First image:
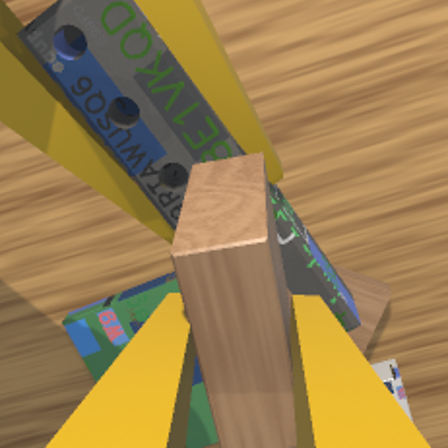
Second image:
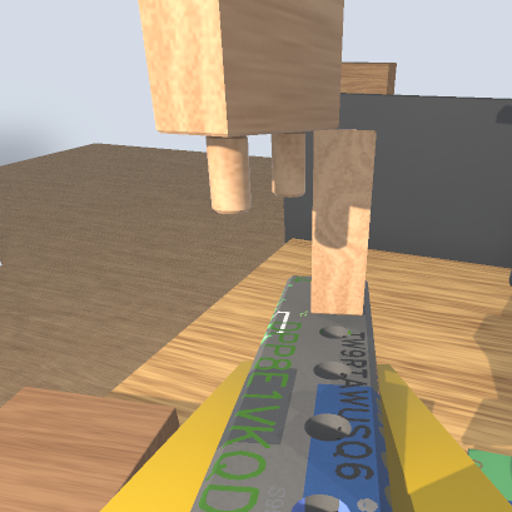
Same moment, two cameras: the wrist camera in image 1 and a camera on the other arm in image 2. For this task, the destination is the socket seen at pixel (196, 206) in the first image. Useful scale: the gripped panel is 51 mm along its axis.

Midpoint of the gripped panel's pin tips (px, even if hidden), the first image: (245, 223)
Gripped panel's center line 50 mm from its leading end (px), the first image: (243, 354)
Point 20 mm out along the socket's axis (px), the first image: (191, 240)
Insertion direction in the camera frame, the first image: [-0.03, -0.50, 0.87]
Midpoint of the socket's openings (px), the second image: (333, 349)
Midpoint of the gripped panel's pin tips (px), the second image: (262, 202)
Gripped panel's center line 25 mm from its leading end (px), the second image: (256, 26)
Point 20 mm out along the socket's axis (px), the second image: (338, 252)
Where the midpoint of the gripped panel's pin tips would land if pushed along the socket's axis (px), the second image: (267, 345)
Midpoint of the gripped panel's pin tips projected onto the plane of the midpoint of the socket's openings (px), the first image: (243, 176)
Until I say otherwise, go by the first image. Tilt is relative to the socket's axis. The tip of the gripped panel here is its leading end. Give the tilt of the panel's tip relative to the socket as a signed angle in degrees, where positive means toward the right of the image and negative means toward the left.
+2°
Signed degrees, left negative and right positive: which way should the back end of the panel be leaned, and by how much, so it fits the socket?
+2°
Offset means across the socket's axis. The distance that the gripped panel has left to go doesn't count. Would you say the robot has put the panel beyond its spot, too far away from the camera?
No
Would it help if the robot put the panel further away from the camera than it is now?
Yes
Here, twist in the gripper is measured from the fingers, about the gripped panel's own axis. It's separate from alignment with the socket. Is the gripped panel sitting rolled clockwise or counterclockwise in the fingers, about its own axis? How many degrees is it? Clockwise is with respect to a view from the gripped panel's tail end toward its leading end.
Counterclockwise, 12 deg
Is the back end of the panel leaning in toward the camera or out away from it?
toward
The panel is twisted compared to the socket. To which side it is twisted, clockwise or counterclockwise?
Clockwise
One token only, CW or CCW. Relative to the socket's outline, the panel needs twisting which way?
CCW
